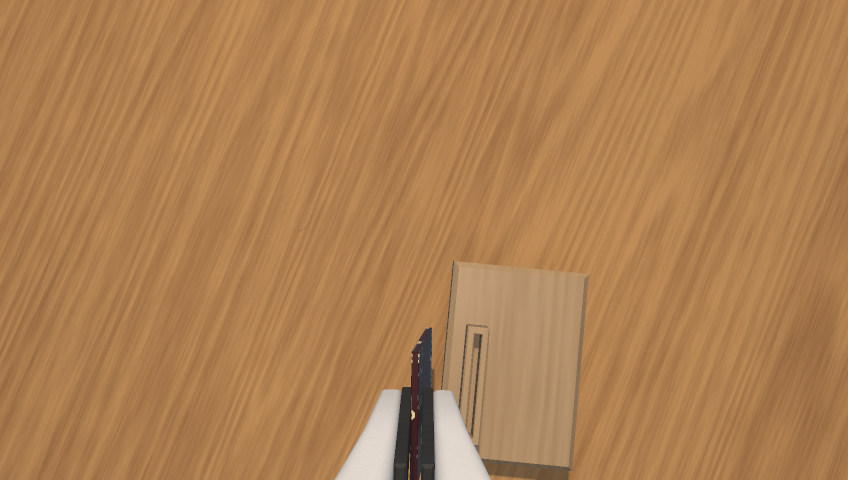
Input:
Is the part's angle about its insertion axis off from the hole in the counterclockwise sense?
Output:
Yes.
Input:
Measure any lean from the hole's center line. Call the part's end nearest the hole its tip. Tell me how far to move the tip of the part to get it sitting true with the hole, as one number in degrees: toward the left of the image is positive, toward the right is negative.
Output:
5°
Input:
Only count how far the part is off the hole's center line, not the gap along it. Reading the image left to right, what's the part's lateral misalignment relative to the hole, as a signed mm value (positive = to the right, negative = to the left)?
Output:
-12.3 mm
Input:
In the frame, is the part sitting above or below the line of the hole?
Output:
Above
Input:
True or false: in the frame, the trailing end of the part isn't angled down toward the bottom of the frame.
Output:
False
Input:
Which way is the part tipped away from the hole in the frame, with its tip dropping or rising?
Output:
rising
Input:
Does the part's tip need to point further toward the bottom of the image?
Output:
Yes
